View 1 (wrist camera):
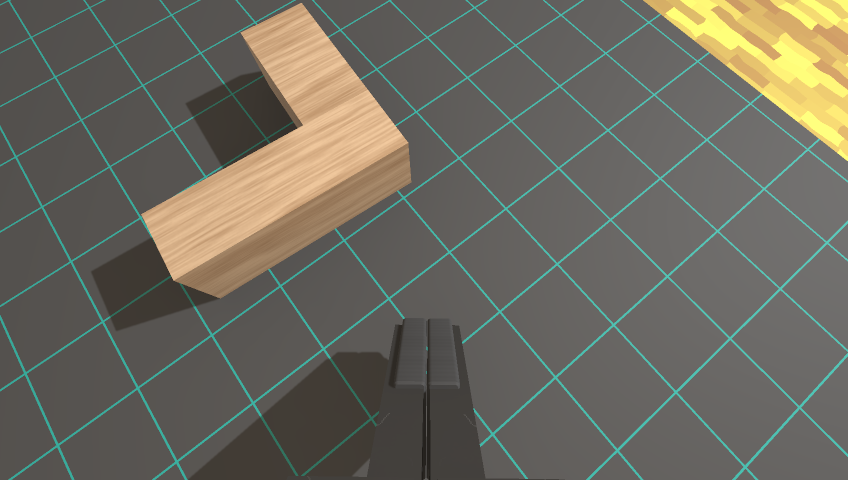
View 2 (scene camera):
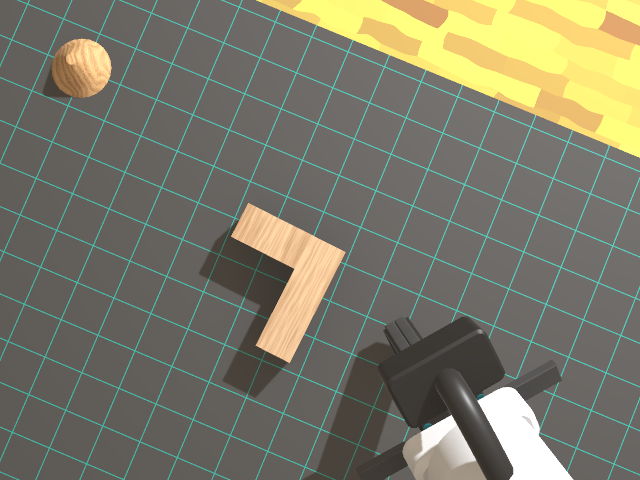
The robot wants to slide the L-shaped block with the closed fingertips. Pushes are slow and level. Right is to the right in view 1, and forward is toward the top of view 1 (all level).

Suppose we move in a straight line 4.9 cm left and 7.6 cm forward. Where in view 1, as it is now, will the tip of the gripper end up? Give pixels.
(293, 141)

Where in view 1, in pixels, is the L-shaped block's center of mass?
(300, 153)

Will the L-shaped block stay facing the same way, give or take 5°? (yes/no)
yes

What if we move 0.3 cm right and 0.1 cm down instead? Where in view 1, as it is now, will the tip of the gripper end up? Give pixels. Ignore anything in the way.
(435, 356)

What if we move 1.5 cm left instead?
(379, 356)
